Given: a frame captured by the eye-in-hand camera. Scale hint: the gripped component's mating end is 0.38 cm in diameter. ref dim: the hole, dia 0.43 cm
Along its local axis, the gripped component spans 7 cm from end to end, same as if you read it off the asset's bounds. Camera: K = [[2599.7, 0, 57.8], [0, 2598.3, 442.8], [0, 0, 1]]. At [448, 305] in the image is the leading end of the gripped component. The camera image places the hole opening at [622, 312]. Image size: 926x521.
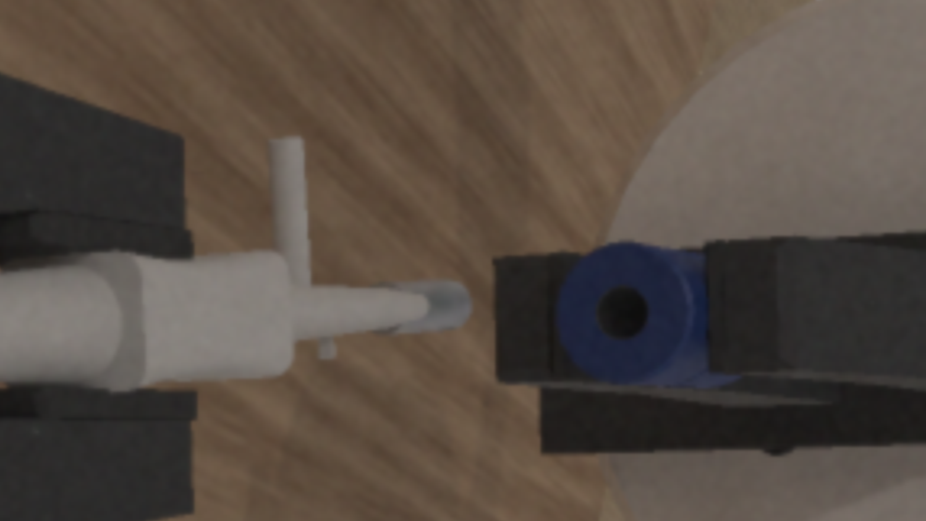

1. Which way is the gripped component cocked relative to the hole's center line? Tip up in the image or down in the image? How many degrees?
3° up
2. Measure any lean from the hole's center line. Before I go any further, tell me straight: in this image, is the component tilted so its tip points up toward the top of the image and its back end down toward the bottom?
Yes
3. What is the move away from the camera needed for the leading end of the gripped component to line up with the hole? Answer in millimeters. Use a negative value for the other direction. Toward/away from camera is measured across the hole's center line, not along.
-3.8
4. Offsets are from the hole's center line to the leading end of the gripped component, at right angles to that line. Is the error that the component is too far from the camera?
Yes
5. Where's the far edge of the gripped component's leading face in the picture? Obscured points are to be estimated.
[425, 302]
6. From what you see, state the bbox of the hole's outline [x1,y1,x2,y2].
[597, 287, 647, 338]
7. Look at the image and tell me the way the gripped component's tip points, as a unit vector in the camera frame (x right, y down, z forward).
[0.52, -0.07, 0.85]
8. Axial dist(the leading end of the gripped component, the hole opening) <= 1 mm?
No
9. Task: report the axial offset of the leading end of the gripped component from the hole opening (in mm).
27.9
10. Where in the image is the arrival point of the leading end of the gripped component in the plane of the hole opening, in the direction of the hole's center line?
[577, 318]
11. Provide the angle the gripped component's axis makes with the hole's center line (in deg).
3
